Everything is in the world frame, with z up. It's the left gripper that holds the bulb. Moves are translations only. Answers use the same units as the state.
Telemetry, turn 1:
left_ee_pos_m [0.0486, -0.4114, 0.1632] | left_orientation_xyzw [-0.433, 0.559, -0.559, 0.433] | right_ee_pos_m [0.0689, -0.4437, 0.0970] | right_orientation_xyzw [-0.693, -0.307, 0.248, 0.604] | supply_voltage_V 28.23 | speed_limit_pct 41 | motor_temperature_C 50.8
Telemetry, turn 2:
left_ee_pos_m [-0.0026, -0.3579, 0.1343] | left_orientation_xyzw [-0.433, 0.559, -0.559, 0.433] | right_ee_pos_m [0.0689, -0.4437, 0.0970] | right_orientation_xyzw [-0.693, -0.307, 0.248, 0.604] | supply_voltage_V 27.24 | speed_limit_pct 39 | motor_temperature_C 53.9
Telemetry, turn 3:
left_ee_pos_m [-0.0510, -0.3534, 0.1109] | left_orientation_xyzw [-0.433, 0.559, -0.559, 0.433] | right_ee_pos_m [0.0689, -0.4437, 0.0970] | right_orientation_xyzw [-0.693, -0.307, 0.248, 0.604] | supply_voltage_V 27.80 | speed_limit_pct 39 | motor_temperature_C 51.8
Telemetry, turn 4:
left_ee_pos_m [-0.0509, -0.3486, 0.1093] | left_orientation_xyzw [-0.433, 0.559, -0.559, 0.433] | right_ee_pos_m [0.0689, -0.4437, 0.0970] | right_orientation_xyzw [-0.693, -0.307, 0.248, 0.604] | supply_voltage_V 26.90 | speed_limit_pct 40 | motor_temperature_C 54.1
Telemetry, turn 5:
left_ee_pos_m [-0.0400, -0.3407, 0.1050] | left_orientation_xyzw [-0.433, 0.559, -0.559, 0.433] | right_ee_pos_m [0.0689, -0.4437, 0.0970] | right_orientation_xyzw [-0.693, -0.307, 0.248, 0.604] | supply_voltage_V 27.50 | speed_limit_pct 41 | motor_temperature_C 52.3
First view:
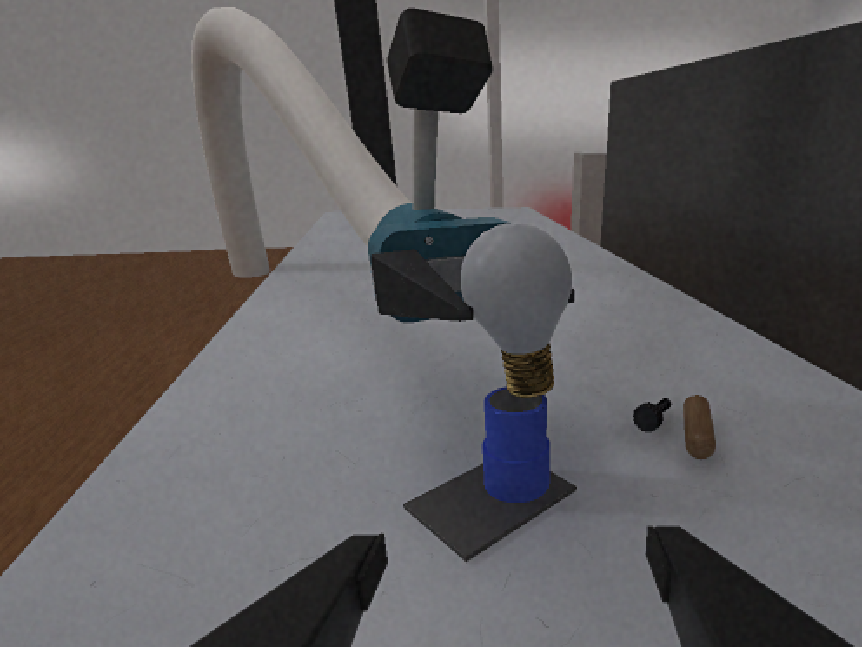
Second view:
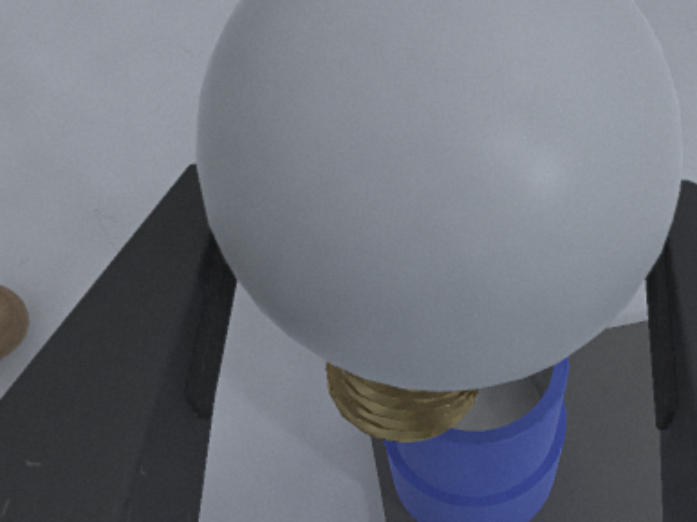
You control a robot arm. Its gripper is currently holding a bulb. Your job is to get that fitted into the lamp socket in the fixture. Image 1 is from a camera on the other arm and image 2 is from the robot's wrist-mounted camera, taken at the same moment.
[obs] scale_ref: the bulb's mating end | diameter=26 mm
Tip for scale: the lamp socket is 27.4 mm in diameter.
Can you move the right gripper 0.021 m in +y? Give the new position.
[0.0689, -0.4227, 0.0970]
